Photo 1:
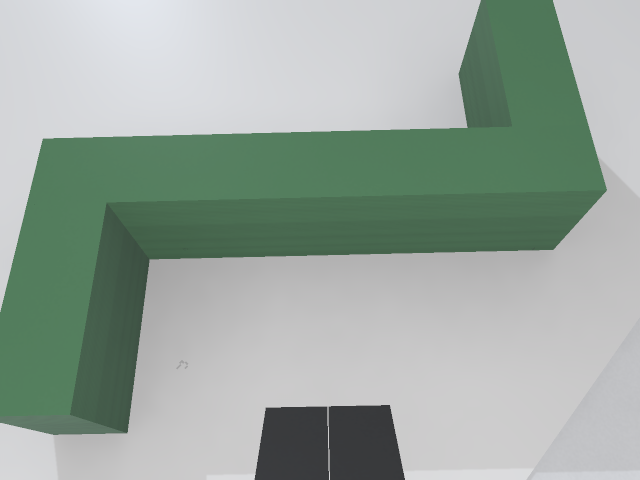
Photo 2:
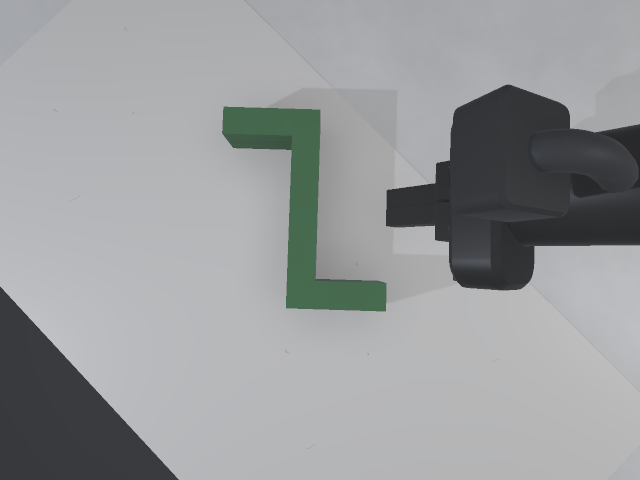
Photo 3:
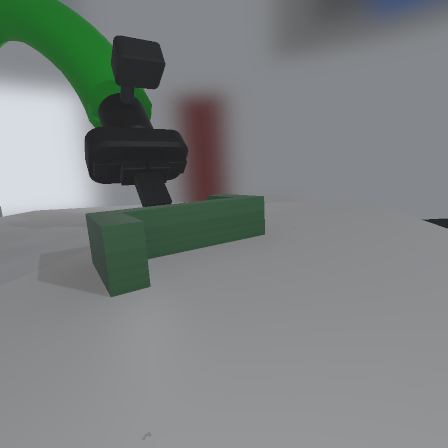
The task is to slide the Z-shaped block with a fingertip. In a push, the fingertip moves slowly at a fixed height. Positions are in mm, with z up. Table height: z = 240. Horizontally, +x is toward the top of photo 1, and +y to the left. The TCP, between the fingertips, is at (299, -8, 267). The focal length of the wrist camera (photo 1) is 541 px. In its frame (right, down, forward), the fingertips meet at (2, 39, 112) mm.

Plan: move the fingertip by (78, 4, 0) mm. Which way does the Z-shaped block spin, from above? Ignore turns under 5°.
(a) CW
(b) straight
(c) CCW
b
